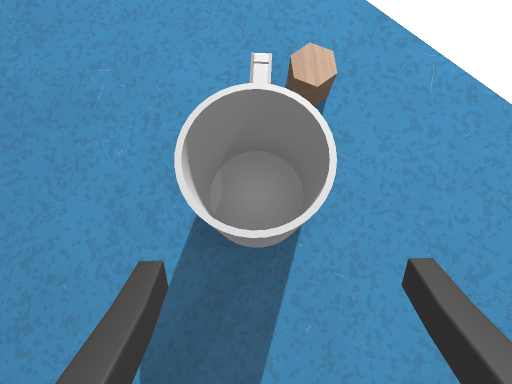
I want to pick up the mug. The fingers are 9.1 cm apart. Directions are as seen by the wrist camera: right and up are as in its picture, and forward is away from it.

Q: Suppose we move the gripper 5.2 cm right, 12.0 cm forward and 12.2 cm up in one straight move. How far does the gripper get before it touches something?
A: About 3.9 cm

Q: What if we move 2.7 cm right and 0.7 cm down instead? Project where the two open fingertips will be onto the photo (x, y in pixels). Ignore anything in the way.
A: [237, 292] and [476, 290]

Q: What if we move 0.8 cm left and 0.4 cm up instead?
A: [145, 265] and [383, 263]
